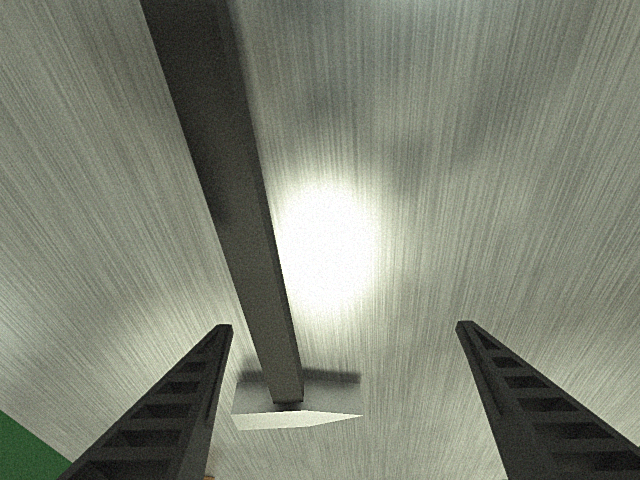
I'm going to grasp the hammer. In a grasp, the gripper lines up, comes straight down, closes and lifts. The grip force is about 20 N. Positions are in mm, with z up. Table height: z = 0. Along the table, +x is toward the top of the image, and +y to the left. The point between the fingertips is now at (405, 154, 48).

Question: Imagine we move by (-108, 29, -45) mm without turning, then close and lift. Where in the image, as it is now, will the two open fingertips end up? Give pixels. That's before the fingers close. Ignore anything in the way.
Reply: (228, 378) and (350, 376)

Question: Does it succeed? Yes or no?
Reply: Yes
